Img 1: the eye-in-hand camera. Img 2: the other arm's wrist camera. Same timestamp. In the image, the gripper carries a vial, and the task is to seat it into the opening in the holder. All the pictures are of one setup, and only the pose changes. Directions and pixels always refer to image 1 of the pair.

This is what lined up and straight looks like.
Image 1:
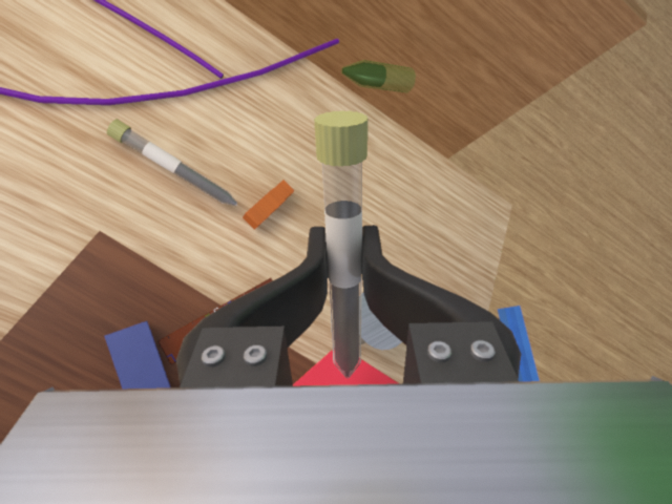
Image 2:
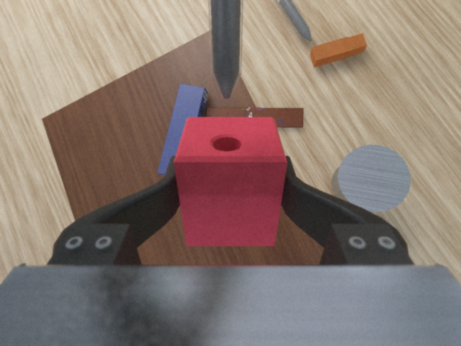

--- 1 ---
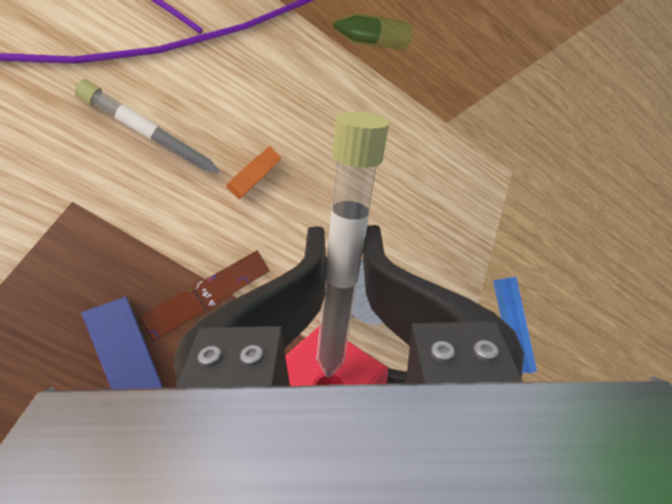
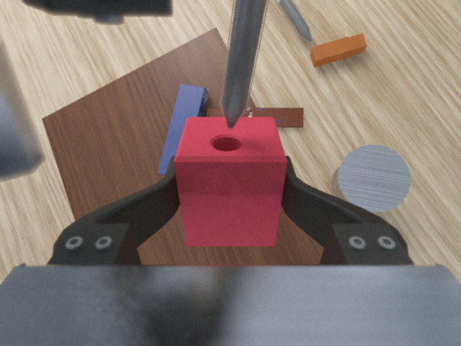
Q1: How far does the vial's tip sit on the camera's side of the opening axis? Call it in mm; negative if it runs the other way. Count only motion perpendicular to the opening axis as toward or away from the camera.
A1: -2.2

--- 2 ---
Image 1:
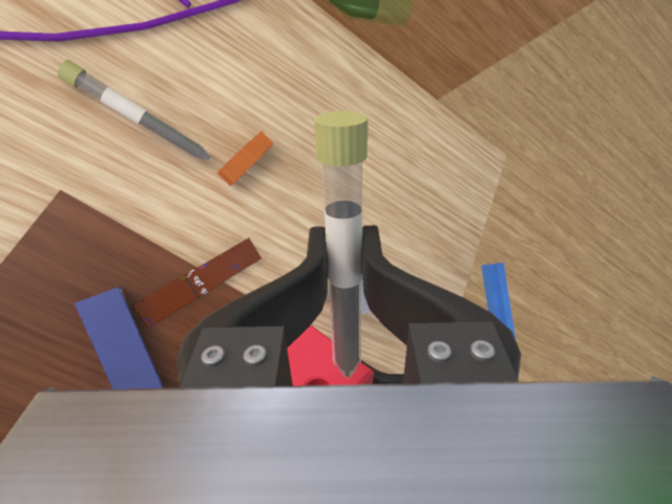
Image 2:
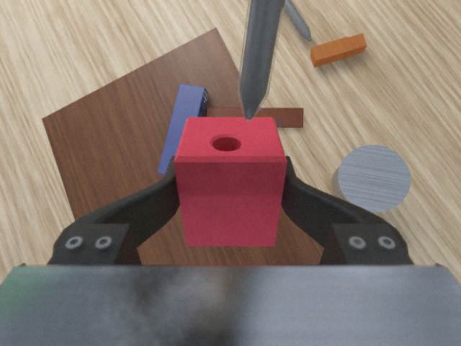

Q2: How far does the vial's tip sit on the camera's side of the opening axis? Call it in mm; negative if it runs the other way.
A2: 0.8
